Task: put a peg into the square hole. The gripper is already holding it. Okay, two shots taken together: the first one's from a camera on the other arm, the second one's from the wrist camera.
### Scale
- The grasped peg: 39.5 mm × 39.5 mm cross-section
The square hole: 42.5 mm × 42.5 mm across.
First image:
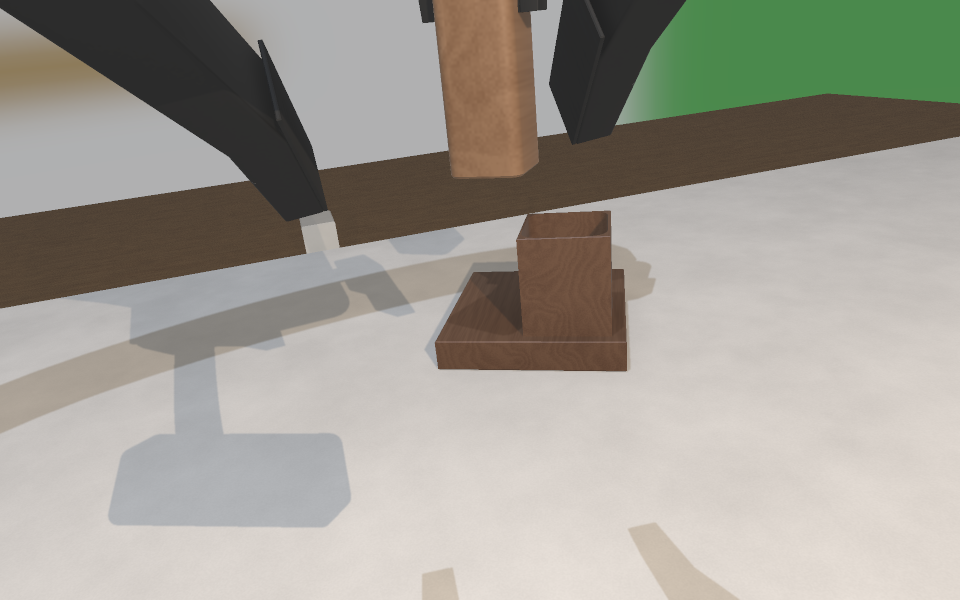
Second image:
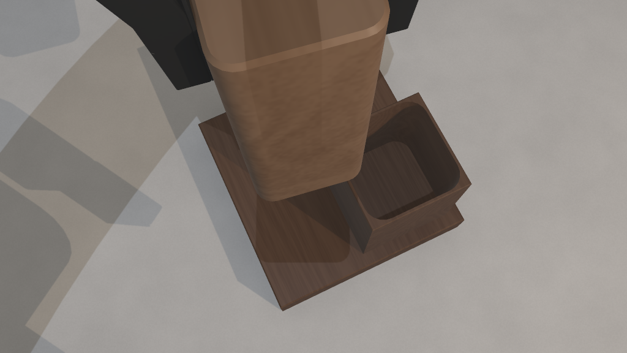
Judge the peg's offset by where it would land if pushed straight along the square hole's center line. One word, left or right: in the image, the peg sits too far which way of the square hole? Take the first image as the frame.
left
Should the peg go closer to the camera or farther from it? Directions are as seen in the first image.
Closer
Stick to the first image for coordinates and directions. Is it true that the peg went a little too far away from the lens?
Yes
